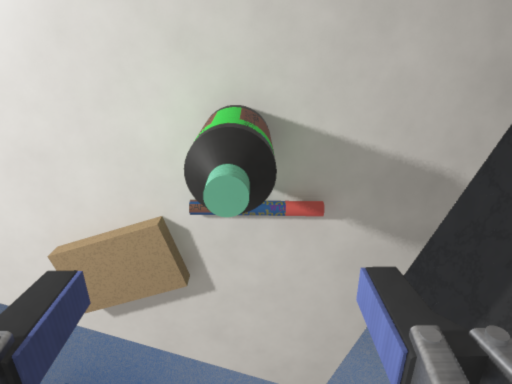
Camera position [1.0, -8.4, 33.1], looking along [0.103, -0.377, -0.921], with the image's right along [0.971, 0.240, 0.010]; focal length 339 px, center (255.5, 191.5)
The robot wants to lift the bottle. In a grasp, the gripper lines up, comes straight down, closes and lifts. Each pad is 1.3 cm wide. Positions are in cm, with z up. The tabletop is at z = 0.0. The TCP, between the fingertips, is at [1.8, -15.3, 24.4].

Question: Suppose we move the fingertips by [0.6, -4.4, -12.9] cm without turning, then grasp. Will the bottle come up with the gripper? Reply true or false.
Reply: false

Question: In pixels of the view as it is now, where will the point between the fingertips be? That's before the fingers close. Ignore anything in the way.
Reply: [233, 219]

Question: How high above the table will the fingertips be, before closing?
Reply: 11.6 cm
